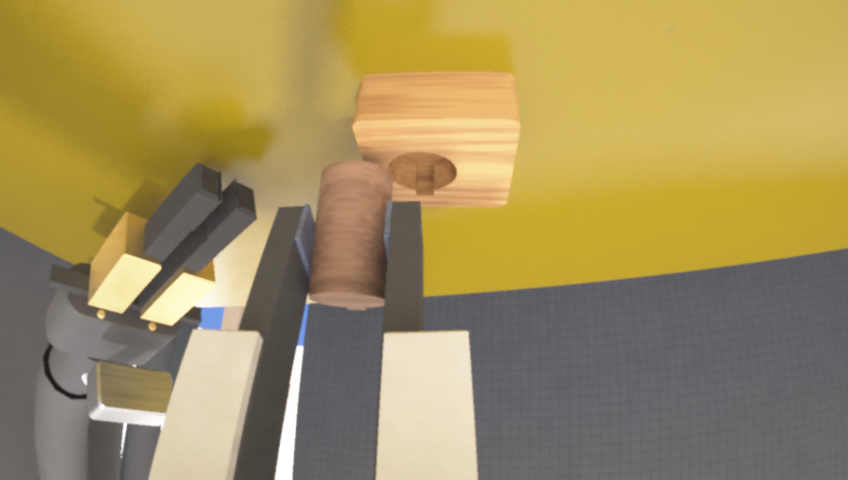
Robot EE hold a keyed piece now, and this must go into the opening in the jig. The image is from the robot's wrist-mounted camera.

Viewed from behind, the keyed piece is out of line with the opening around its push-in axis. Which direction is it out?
Clockwise
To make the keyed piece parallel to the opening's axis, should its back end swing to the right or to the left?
Left
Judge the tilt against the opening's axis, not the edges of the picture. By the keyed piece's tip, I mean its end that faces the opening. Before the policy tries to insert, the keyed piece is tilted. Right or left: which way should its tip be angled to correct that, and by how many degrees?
Right, 2 degrees
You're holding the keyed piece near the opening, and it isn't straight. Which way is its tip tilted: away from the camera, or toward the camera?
toward
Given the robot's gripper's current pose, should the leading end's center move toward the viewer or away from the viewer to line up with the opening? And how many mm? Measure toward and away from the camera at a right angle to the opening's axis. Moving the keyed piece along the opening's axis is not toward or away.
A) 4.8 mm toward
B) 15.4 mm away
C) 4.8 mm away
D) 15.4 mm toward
C
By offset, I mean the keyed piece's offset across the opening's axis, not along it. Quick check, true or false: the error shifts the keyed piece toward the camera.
True
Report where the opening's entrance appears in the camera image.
(422, 172)
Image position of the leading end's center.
(357, 177)
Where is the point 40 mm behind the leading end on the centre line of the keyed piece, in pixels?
(348, 294)
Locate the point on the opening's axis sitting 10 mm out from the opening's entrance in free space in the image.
(420, 196)
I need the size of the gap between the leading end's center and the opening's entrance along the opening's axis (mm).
7.9 mm
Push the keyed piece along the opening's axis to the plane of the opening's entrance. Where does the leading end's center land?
(359, 158)
